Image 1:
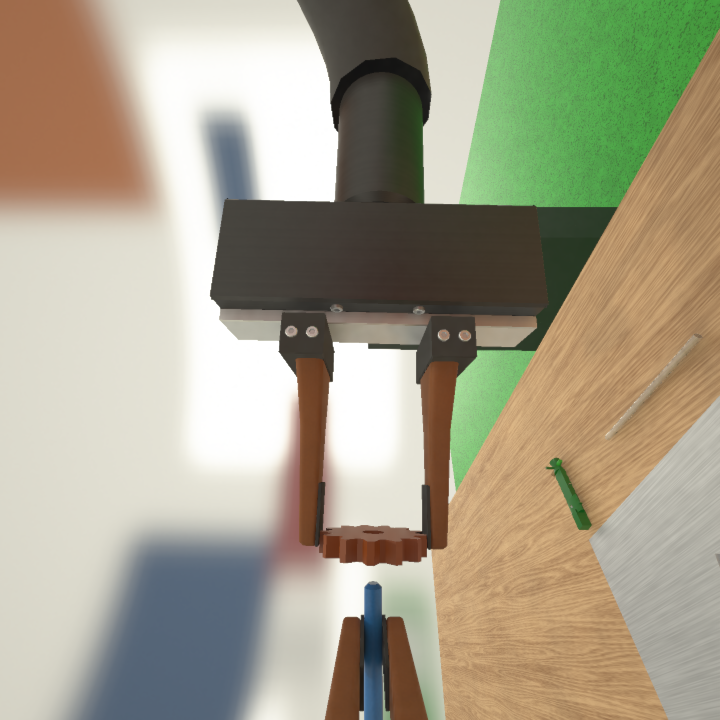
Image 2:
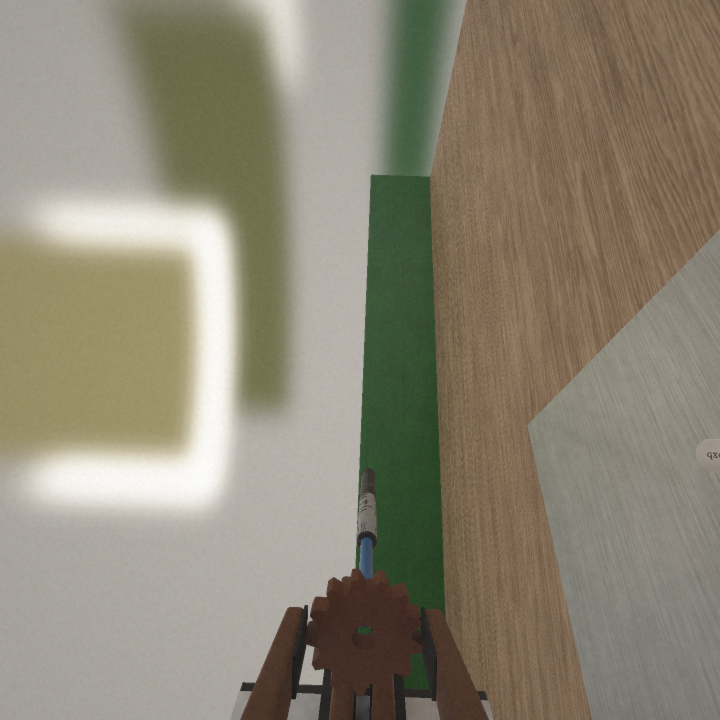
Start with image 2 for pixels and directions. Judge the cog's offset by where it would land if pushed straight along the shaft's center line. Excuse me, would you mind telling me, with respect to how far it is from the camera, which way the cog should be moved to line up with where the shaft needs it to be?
Farther from the camera
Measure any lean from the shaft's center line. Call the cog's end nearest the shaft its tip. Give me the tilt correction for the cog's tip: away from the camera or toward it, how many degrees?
Toward the camera, 2.1°
